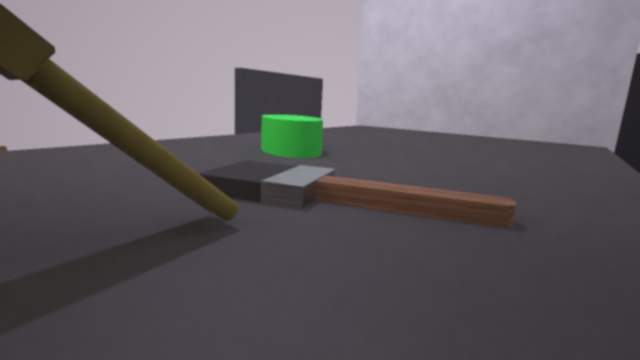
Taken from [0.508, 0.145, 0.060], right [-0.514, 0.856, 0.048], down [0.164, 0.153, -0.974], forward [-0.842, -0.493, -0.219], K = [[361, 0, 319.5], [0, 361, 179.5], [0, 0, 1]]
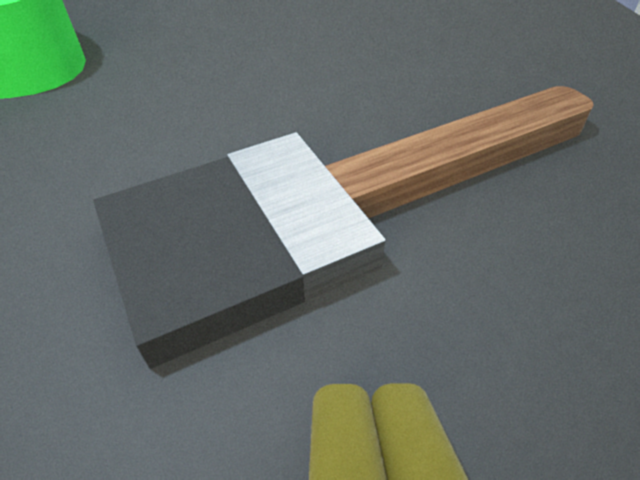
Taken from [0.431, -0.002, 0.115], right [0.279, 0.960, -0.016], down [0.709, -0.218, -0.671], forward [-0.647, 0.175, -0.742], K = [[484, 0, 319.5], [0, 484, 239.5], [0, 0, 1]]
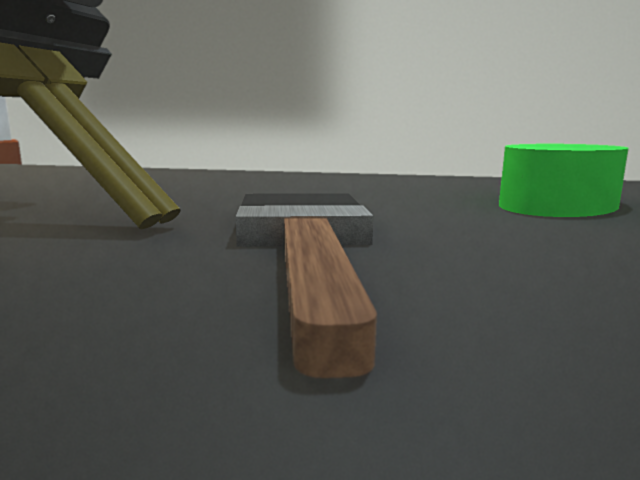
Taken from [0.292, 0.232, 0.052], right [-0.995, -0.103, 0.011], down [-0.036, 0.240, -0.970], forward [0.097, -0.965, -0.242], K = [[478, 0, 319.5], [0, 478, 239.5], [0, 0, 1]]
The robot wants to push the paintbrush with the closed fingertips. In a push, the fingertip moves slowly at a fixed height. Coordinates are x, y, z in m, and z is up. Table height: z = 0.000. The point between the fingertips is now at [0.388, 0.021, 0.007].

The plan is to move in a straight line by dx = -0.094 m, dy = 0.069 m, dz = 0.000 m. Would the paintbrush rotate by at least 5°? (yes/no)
yes
